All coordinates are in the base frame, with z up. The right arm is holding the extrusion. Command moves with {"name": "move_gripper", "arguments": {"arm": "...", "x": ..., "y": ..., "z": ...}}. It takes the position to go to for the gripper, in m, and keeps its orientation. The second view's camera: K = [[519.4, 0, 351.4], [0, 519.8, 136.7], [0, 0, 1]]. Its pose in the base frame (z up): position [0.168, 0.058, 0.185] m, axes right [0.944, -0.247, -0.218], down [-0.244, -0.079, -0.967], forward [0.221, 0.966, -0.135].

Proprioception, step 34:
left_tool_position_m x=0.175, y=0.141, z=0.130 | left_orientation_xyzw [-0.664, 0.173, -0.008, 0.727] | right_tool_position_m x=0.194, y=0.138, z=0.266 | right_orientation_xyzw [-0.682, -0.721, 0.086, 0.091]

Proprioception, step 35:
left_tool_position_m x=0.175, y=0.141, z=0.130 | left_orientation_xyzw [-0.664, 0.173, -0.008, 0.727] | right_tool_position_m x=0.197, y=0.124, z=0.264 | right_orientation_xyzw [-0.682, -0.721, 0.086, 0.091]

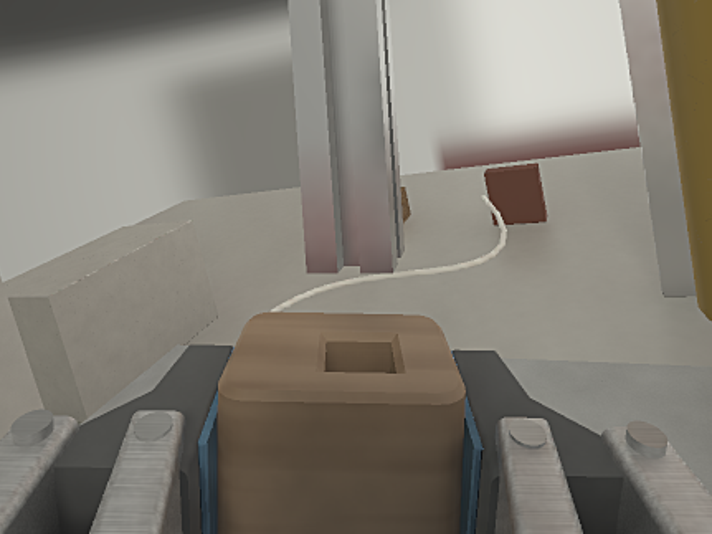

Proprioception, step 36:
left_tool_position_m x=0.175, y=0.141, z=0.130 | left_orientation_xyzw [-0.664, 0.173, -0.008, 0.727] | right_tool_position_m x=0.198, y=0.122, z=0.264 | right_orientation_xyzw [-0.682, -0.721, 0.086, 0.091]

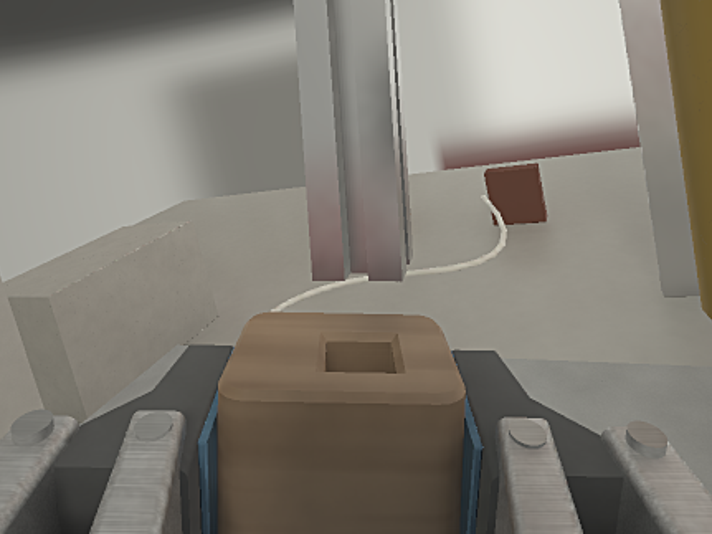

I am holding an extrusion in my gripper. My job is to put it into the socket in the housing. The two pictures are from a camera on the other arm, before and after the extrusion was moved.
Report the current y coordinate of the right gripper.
0.122
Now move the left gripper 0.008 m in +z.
{"name": "move_gripper", "arguments": {"arm": "left", "x": 0.175, "y": 0.141, "z": 0.138}}
